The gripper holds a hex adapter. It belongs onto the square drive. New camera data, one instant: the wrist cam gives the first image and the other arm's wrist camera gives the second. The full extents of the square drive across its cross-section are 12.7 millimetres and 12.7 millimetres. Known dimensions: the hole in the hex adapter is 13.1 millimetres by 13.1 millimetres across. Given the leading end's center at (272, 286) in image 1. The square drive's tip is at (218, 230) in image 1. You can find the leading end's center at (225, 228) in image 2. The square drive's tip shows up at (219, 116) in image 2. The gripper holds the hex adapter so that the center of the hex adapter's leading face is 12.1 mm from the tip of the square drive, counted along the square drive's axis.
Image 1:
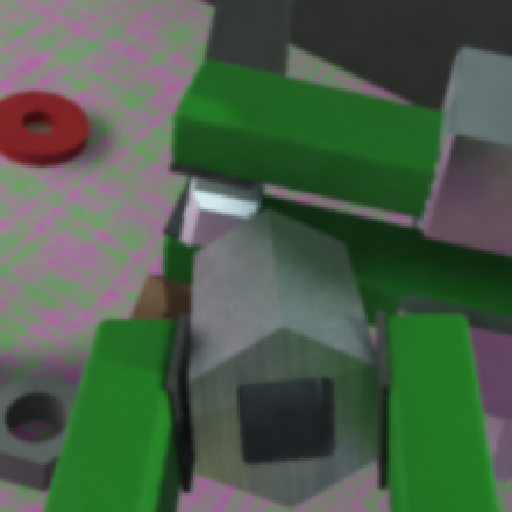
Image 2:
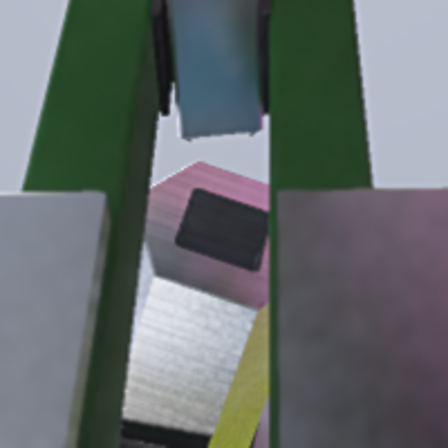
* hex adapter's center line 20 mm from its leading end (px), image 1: (278, 344)
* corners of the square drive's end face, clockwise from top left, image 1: (195, 202), (253, 215), (241, 257), (185, 246)
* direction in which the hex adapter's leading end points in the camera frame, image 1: [-0.12, -0.39, 0.91]
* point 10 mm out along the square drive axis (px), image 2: (222, 166)
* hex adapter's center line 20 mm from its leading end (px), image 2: (192, 326)
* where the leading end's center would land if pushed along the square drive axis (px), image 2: (221, 166)
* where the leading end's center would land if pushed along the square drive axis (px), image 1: (275, 241)
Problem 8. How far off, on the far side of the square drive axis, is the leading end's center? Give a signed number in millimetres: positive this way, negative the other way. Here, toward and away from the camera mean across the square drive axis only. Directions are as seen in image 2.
-10.5
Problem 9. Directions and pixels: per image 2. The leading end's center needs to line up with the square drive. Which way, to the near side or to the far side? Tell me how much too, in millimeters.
10.5 mm to the far side
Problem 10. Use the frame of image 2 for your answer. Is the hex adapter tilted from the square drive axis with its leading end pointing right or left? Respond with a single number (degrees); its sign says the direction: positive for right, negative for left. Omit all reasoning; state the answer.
17
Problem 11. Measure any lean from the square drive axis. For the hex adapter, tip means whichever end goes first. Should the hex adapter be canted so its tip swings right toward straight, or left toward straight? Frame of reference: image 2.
Left
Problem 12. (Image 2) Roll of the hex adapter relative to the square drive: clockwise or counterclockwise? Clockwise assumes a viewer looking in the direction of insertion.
counterclockwise
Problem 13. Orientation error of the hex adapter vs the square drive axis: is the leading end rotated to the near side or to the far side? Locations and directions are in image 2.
far side
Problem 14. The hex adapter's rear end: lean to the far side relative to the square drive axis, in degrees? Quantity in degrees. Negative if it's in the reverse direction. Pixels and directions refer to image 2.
-3
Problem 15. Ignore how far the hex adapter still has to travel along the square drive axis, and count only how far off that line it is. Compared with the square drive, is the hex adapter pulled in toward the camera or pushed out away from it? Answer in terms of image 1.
Pushed out
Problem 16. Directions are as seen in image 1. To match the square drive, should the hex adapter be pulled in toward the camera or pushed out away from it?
Pulled in
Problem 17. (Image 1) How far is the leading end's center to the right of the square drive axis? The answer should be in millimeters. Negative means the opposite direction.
10.5
